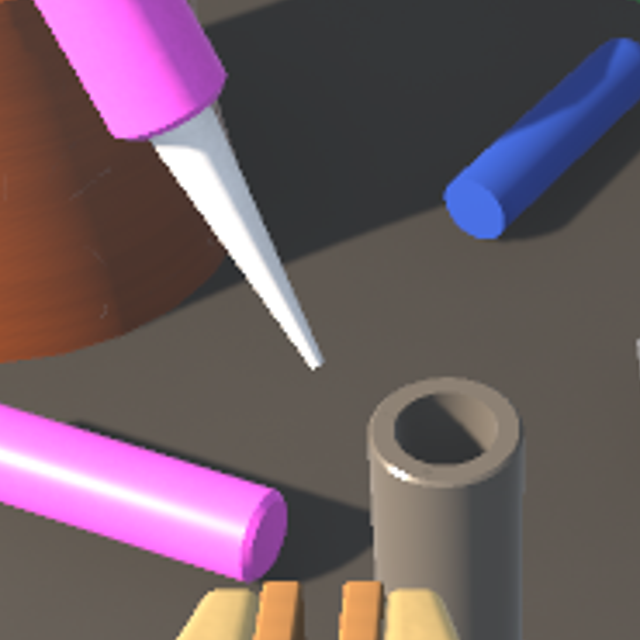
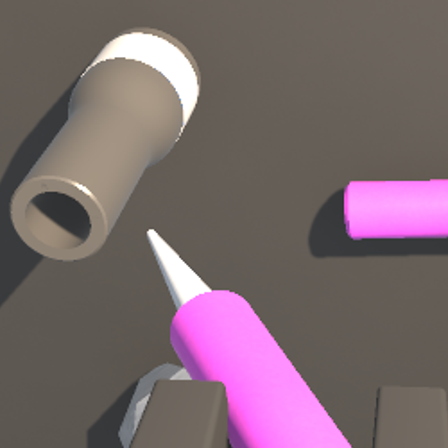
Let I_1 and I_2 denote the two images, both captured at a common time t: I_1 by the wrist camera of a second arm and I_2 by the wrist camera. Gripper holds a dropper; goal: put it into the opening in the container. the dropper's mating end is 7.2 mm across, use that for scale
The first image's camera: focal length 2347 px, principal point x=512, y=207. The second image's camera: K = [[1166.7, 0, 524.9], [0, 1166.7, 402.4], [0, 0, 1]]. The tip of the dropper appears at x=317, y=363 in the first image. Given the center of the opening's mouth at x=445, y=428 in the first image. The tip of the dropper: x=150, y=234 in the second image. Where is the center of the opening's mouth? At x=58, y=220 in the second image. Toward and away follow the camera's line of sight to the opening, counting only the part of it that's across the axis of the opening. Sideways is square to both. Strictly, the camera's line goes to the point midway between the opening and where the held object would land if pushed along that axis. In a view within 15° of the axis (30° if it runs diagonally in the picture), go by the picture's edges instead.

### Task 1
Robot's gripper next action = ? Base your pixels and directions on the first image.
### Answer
Tilt the dropper's tail end 23.7° right and 15.8° closer to the camera, pivoting on its tip. Shift the dropper 13 mm right and 9 mm closer to the camera. Then slide it straight in.
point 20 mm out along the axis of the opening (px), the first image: x=442, y=278
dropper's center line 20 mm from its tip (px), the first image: x=226, y=204
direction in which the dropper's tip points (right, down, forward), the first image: [0.42, 0.82, 0.39]
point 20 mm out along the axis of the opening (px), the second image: x=19, y=280
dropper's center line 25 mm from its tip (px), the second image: x=197, y=305
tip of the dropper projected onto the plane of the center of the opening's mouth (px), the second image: x=153, y=228
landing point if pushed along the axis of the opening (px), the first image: x=318, y=376
